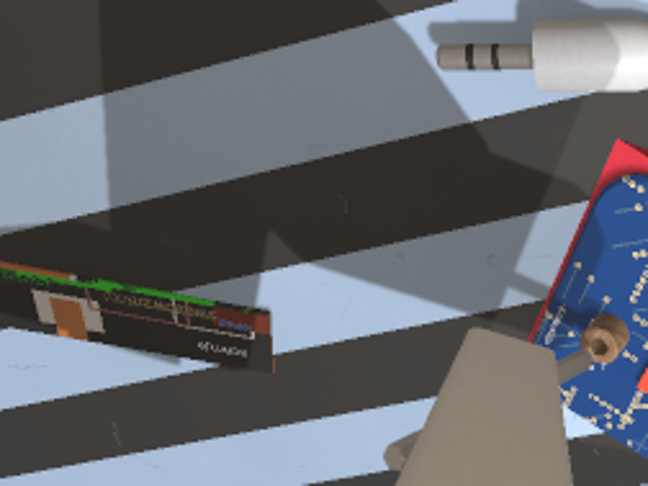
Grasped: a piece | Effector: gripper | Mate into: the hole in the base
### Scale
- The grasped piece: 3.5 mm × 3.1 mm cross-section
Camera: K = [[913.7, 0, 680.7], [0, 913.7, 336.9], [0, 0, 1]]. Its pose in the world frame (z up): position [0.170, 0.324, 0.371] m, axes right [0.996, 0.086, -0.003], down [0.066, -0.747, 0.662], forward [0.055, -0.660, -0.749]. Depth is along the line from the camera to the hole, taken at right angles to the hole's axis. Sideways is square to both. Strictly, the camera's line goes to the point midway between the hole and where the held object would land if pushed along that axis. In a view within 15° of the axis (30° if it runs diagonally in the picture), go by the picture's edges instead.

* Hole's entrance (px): (597, 347)
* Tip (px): (584, 359)
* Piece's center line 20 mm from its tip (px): (517, 394)
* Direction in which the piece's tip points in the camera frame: [0.39, -0.23, 0.89]
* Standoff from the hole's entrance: 4 mm
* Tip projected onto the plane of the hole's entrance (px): (595, 346)

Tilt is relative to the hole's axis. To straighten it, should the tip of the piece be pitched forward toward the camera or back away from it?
The tip should be pitched forward toward the camera.

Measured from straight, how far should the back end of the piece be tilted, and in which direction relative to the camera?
11°, away from the camera

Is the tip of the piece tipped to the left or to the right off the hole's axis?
Right

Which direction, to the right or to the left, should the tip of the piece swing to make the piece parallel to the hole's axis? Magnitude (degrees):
Left, 12°

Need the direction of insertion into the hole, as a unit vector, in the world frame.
[0.36, -0.12, -0.93]

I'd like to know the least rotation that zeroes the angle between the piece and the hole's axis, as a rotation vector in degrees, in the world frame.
[15, 6, 5]

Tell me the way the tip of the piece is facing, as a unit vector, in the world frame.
[0.42, -0.38, -0.82]

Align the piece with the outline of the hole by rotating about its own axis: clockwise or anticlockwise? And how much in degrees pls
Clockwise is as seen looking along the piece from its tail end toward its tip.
Can't tell exactly from this view: probably between 22° clockwise and 16° anticlockwise. A closer look or another angle would help.

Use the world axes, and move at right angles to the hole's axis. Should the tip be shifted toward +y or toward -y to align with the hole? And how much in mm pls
0 mm
